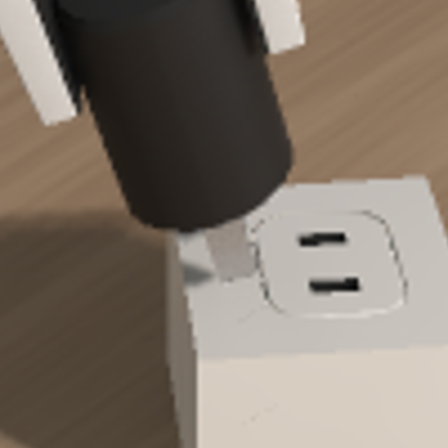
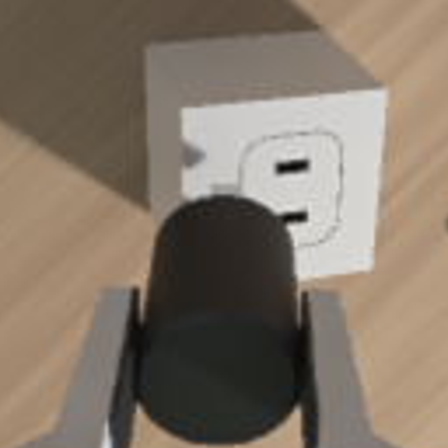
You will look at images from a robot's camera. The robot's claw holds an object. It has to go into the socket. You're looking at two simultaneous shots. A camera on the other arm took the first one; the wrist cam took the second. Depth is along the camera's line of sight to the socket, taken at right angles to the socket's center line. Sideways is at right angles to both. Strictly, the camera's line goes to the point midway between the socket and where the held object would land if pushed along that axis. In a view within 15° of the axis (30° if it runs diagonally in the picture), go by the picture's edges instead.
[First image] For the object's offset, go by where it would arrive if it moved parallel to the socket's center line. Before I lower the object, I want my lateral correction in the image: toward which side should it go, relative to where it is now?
The right.

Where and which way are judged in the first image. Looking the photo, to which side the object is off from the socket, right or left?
Left

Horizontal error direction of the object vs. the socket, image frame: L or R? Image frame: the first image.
L

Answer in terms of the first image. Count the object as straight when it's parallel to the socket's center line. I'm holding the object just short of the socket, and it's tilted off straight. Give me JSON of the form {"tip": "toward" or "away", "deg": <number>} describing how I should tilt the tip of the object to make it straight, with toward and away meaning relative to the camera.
{"tip": "toward", "deg": 3}

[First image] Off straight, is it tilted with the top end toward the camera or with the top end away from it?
Top toward

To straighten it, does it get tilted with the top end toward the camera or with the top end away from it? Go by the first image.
Top away

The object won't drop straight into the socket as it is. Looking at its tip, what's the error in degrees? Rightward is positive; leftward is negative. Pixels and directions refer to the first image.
+16°

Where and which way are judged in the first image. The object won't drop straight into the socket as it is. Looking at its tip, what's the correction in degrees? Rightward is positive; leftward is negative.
-16°

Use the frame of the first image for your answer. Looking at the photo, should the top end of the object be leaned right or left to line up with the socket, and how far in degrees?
Right, 16°

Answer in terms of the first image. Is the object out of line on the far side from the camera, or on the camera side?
On the camera side, 3.5 mm.

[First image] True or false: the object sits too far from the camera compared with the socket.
False

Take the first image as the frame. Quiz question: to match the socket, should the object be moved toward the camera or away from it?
Away from it
